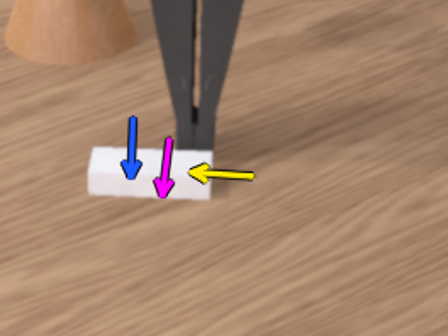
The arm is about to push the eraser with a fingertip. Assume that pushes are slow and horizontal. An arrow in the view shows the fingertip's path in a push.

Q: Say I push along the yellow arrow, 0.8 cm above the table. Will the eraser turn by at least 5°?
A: No.
